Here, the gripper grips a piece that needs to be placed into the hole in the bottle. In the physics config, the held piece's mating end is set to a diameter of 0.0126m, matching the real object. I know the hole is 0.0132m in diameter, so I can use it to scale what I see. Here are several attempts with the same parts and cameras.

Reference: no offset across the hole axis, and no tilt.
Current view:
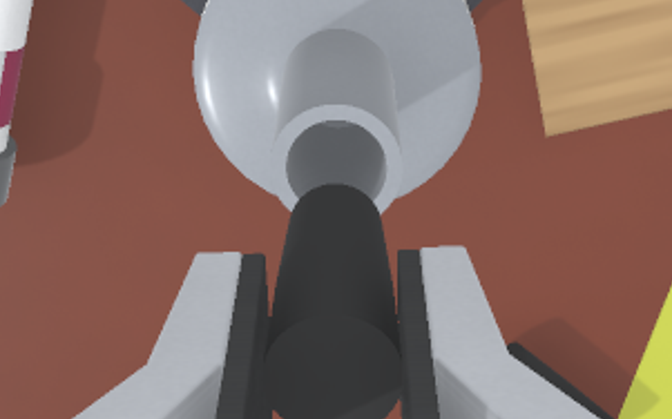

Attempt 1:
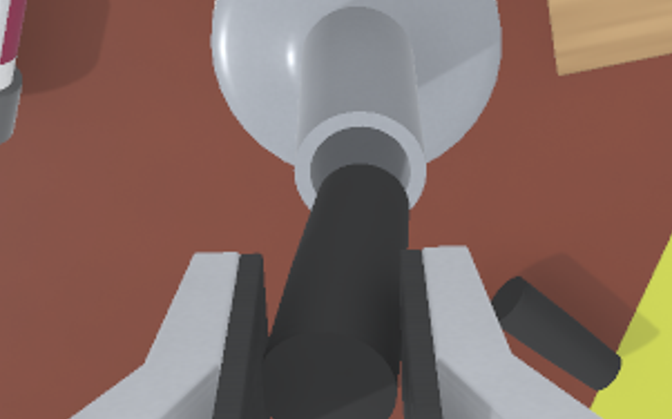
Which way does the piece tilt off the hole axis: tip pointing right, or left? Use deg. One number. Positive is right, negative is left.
+6.1
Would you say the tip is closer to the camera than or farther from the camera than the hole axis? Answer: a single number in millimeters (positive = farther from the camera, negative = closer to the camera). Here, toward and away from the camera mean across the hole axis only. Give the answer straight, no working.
-5.8

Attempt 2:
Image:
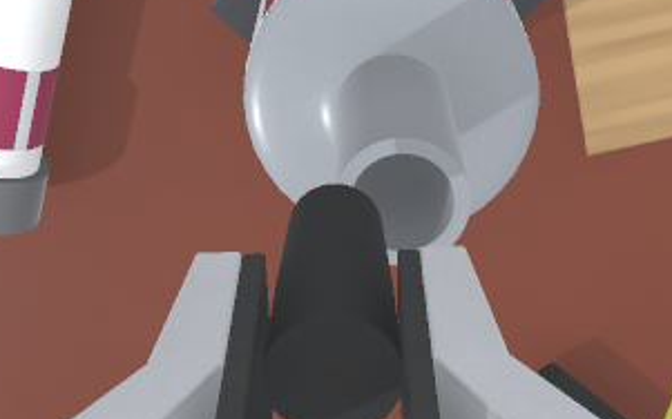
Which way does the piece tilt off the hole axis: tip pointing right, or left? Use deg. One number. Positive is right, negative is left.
0.0
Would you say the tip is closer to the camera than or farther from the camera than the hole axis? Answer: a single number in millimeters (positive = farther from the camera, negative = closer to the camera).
-2.0

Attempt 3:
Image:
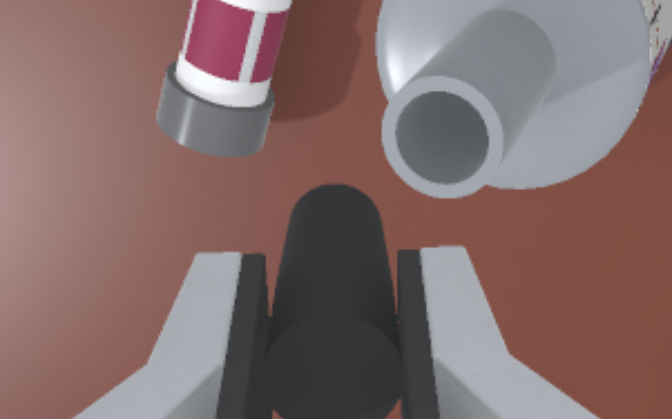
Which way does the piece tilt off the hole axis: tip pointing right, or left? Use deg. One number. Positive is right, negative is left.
-19.1
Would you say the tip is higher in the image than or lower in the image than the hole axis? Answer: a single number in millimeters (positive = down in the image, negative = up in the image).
+0.9

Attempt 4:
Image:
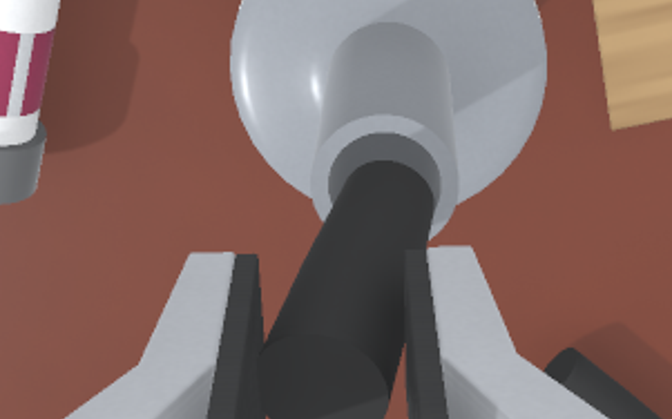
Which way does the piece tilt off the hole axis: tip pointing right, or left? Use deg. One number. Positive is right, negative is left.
+9.5
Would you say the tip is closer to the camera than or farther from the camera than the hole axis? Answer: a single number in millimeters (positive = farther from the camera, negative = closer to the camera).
+1.4

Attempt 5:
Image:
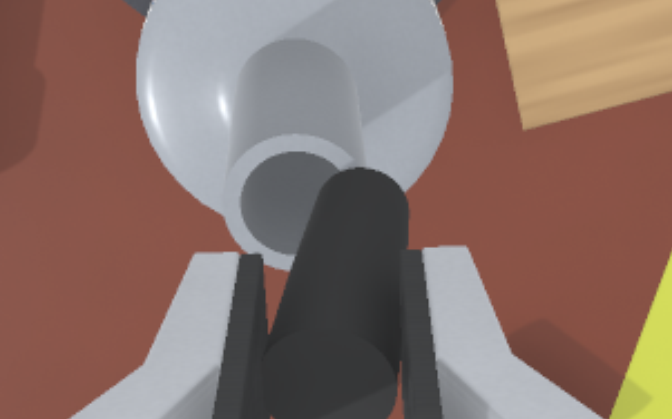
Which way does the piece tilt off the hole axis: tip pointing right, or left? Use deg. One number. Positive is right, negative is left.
+8.2
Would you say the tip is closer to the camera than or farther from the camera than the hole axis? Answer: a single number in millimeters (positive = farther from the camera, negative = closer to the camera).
+0.7

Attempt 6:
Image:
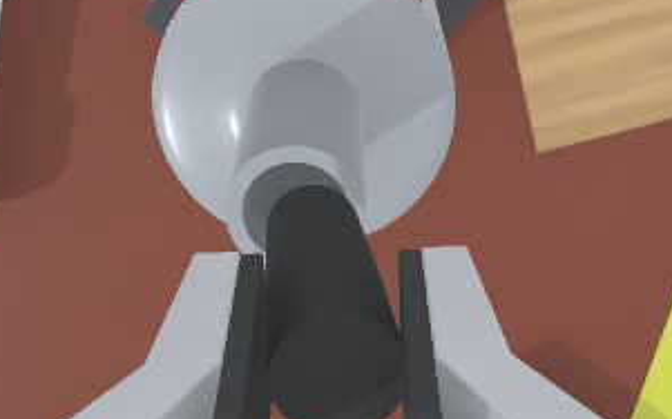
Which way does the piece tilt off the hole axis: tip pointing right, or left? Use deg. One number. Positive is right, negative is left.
-5.1
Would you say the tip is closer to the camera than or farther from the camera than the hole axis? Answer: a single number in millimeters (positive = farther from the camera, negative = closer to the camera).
-1.2

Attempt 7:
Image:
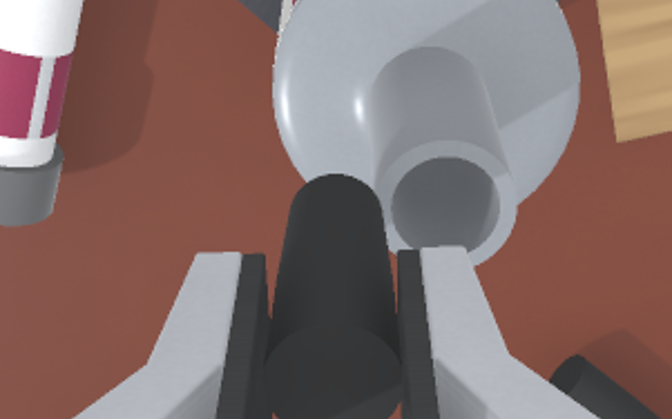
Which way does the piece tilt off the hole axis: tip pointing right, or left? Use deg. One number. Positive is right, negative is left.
+0.3
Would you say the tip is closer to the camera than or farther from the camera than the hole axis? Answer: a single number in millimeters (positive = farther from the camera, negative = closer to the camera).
-1.6
